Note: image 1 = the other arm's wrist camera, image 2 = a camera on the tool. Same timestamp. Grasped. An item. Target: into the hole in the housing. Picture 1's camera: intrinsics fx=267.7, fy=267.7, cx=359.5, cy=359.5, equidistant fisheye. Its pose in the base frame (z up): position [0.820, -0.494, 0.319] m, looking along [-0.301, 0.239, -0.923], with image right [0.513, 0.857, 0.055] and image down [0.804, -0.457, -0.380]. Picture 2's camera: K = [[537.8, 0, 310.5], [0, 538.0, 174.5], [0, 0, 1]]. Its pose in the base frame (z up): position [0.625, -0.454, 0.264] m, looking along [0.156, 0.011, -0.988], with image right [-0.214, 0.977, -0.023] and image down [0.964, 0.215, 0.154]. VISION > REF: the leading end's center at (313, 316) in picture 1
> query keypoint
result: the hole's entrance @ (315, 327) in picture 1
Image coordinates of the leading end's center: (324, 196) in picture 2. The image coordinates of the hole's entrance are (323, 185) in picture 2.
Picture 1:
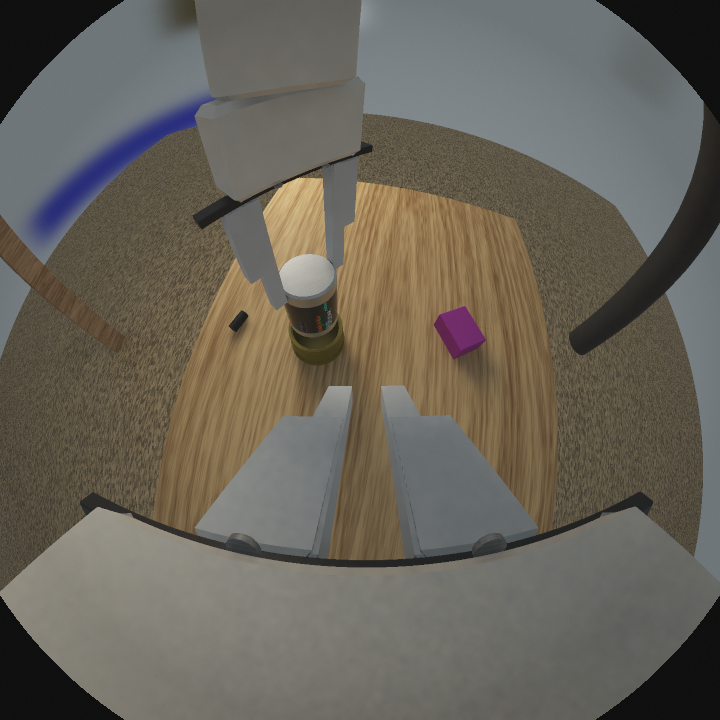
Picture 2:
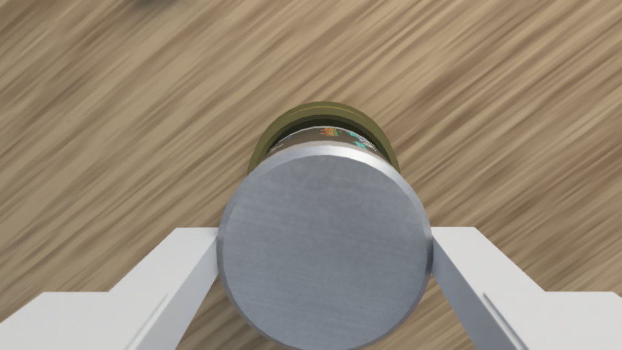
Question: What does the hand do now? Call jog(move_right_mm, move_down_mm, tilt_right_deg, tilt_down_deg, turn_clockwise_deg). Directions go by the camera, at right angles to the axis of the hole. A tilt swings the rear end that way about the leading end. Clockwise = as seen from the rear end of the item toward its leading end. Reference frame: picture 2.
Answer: jog(-0.2, -0.2, 0, 0, 0)
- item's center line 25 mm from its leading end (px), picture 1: (311, 304)
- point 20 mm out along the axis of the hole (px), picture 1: (313, 318)
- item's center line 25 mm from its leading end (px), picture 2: (324, 211)
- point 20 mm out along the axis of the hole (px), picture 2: (323, 194)
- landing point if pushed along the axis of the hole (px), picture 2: (324, 186)
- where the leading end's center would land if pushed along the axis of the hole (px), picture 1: (315, 327)
